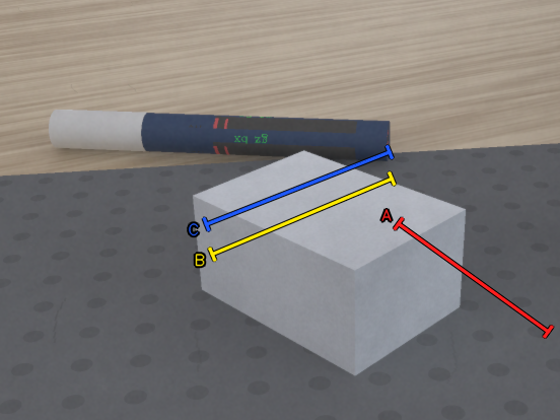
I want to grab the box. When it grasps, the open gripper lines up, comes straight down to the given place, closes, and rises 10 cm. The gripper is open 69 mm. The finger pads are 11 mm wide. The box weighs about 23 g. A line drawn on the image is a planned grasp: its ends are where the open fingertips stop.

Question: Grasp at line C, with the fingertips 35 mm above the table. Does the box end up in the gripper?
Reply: No.
